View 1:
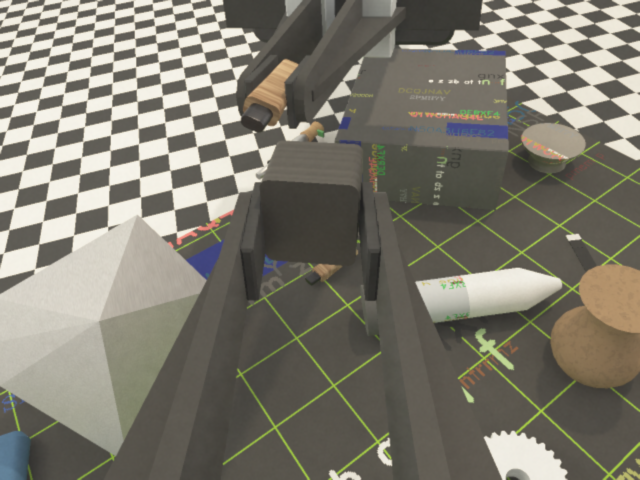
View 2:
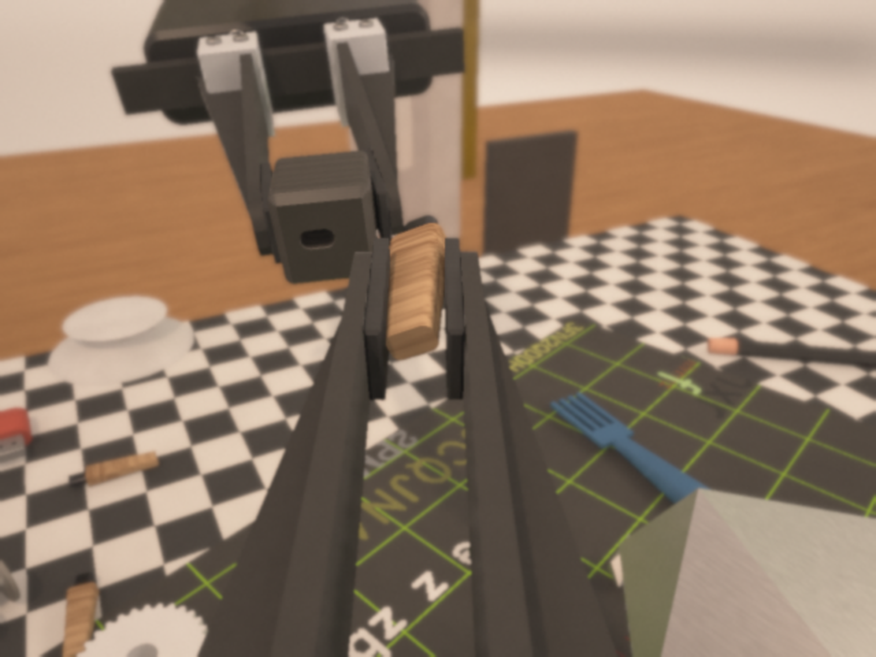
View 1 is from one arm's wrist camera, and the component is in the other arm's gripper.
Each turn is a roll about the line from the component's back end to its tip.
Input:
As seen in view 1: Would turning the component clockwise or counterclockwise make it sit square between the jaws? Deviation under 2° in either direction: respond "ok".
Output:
Counterclockwise
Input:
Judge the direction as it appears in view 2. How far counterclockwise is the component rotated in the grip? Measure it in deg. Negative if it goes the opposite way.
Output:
+22
